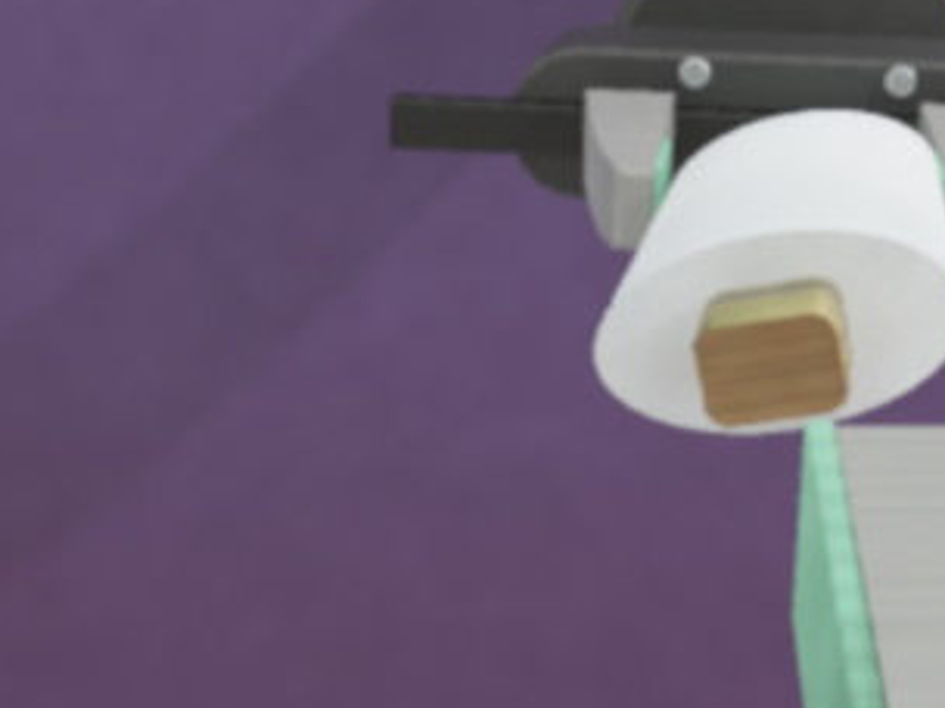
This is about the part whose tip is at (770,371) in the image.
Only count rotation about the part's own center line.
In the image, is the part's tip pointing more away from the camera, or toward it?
Toward

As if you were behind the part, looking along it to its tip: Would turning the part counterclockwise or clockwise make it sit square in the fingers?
Counterclockwise

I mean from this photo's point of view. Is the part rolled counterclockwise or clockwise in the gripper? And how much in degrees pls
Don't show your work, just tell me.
13 deg counterclockwise

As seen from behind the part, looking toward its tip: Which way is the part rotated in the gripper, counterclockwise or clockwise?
Clockwise

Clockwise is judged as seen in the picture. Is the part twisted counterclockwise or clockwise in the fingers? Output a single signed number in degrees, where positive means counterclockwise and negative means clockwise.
13
